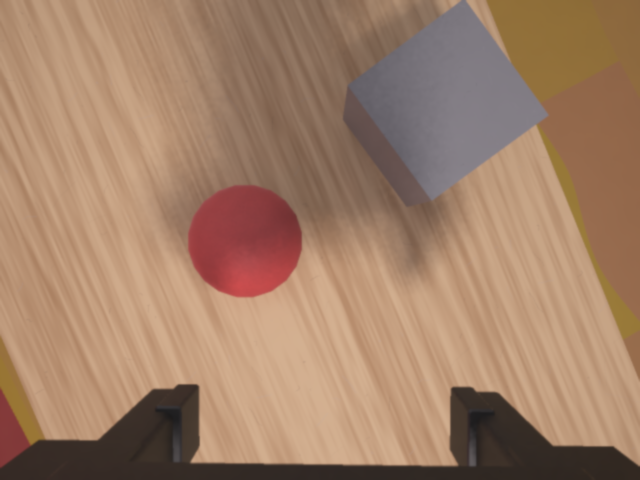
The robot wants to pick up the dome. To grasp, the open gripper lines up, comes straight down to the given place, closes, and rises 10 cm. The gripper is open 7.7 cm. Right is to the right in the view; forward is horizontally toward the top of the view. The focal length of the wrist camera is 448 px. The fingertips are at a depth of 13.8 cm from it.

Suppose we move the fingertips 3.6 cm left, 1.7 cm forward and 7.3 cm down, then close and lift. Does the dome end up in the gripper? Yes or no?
No

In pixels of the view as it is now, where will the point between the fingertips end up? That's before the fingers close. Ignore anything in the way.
(248, 316)

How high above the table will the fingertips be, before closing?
2.1 cm

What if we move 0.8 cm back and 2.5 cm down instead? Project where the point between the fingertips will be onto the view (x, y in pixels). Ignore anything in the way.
(324, 408)

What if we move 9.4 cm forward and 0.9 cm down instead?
(324, 118)

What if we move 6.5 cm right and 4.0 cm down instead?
(489, 375)

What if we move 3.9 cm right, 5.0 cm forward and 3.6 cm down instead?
(425, 249)
